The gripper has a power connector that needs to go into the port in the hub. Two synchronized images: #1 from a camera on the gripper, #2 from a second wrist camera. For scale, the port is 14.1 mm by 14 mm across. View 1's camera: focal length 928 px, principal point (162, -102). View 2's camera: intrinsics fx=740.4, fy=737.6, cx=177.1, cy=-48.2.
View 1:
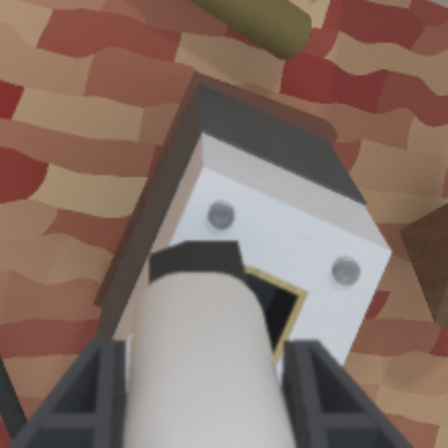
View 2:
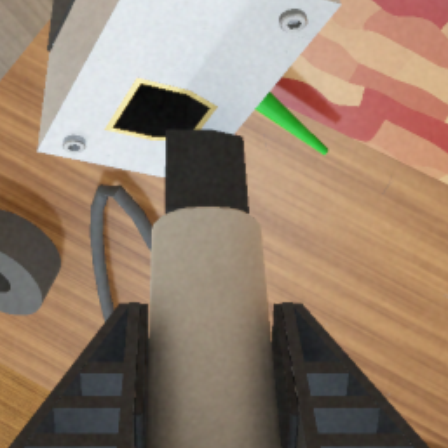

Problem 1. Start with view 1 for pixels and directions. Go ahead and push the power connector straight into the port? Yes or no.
No. Twist the power connector 23.7° clockwise, as seen from its tail end. Move the power connector 6.8 mm to the right and 6.9 mm away from the viewer. Then slide it straight in.
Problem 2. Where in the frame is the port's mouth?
(240, 317)
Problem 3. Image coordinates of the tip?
(193, 284)
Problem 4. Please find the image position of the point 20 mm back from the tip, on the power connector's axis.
(199, 345)
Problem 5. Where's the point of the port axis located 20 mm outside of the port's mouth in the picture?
(247, 380)
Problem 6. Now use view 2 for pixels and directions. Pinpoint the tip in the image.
(203, 150)
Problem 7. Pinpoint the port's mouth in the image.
(163, 114)
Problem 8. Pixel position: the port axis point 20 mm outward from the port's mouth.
(165, 219)
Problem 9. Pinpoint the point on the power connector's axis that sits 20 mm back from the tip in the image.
(207, 257)
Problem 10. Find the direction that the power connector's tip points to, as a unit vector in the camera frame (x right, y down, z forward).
[0.00, -0.66, 0.75]
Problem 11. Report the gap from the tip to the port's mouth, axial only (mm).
3.5
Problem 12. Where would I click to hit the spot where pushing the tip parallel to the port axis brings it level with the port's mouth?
(202, 134)
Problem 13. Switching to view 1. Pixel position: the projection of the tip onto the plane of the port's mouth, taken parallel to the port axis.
(193, 275)
